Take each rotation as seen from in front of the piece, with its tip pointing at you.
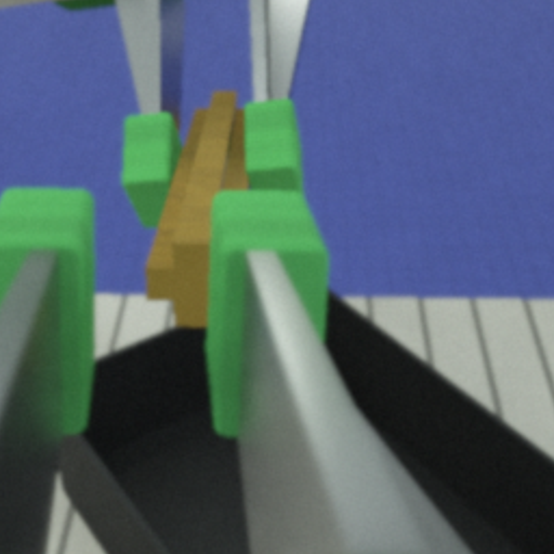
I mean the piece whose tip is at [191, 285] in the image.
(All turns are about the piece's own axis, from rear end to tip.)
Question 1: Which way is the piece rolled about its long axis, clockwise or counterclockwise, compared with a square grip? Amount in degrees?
8° clockwise
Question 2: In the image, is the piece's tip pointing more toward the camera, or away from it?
toward
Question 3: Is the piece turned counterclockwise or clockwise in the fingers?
clockwise
